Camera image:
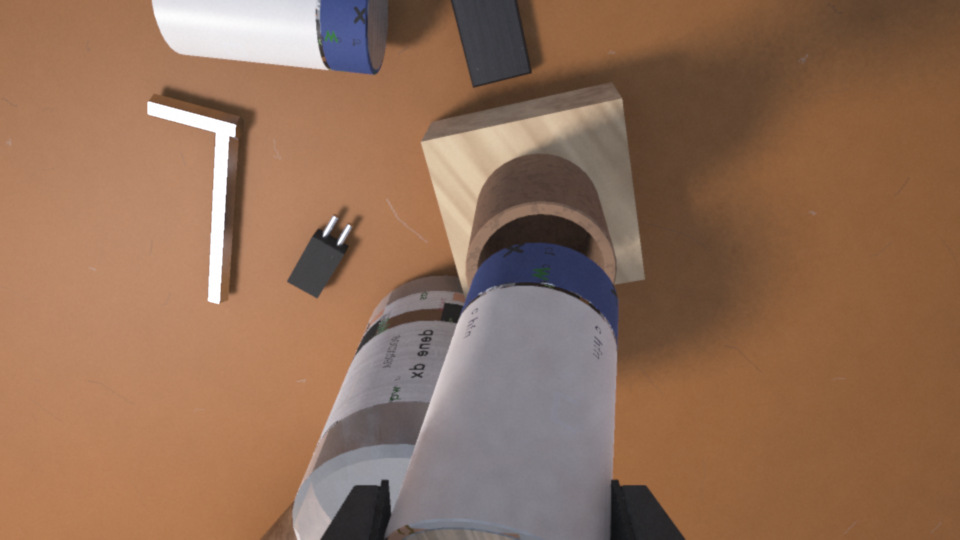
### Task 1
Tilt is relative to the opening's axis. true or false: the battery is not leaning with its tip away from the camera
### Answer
true
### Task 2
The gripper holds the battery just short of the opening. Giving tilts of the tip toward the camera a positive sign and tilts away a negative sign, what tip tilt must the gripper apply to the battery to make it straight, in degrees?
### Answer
-9°
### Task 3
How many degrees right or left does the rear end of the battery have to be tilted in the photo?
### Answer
9° right.
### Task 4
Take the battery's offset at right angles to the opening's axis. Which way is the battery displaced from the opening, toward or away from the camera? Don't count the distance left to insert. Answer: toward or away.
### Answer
toward
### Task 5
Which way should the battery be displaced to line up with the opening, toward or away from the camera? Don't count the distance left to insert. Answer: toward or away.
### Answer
away
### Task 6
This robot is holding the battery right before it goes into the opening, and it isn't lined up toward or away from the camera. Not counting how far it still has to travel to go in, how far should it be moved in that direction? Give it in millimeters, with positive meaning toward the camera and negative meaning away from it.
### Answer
-8.5 mm
